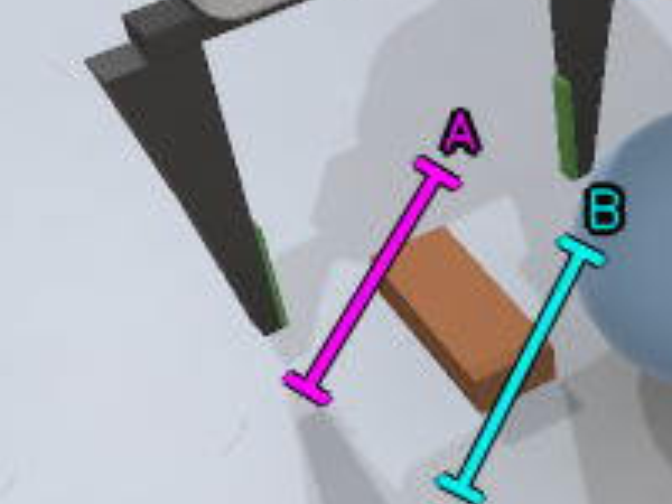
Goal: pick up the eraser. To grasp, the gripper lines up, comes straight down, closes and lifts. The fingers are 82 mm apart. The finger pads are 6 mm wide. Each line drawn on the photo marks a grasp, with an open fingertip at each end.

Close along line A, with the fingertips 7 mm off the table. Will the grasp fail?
Yes
